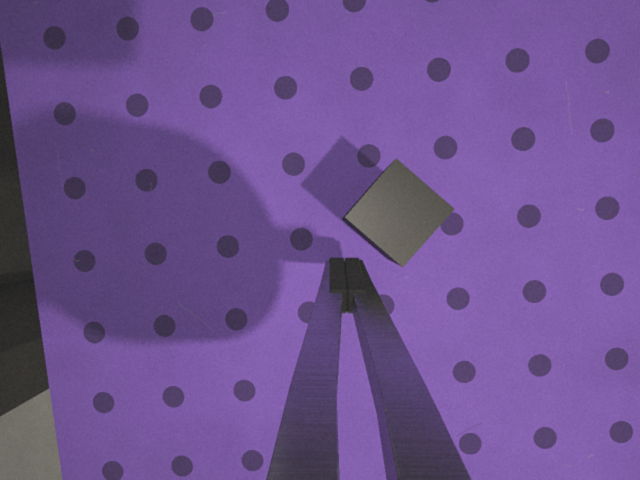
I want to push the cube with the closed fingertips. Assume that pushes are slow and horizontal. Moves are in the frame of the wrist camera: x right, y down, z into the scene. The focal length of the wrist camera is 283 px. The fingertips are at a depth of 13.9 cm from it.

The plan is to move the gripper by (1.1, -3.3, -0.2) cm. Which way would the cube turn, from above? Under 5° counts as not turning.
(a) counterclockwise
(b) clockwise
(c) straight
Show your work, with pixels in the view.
The push goes from (344, 267) to (366, 200).
In the view, it goes mostly up.
The center of mass is at (390, 214).
The push's line passes left of the center of mass.
Pushing up, left of the center of mass, turns it clockwise.
Answer: b
